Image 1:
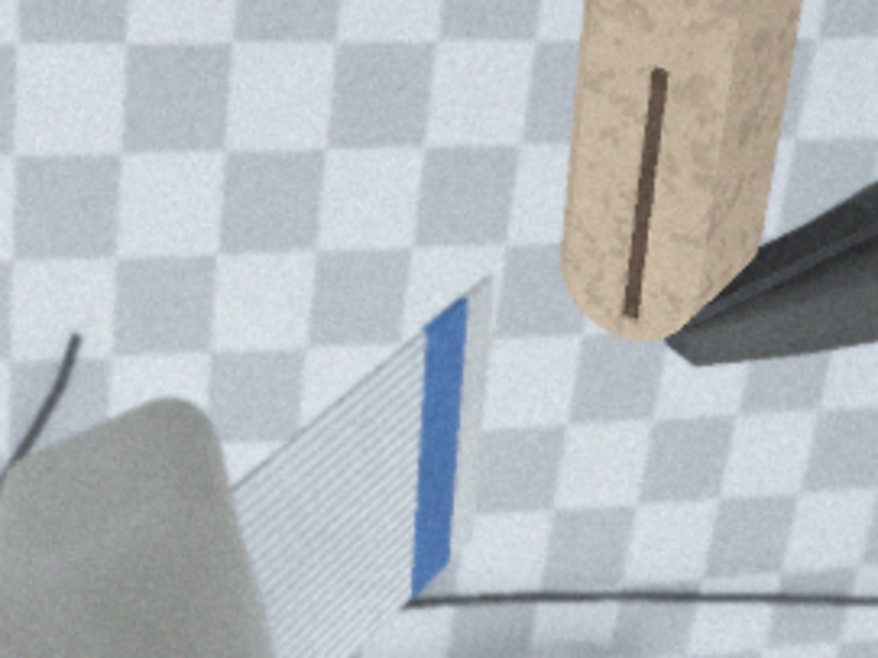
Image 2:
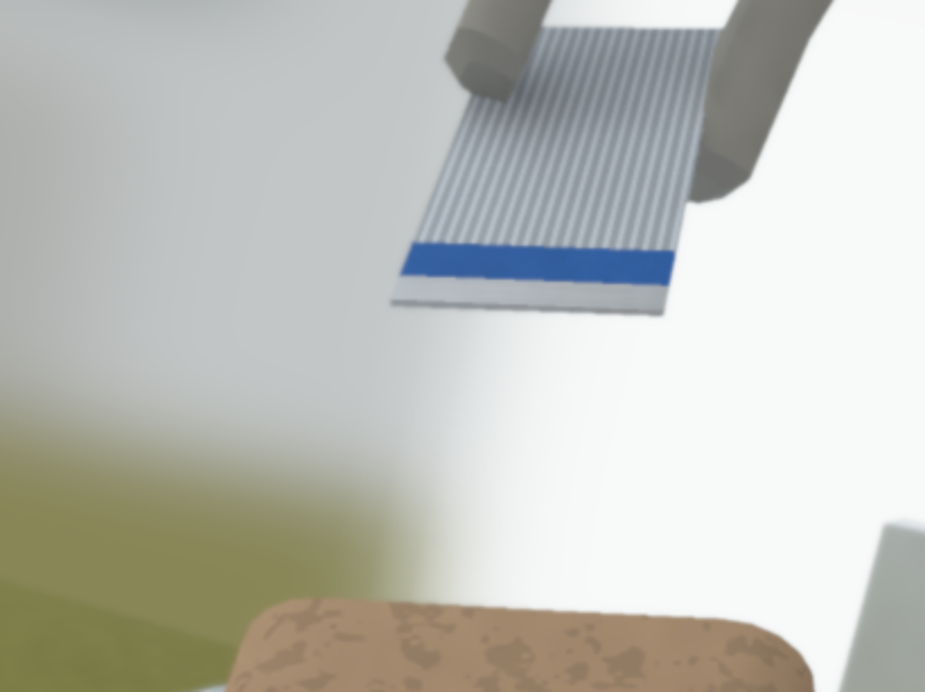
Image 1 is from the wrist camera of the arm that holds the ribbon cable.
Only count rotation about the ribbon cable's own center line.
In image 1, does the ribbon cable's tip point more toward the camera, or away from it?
away
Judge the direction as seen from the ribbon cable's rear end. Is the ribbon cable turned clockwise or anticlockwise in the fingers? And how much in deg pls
27.9° clockwise
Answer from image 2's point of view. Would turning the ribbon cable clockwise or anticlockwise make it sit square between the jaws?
clockwise
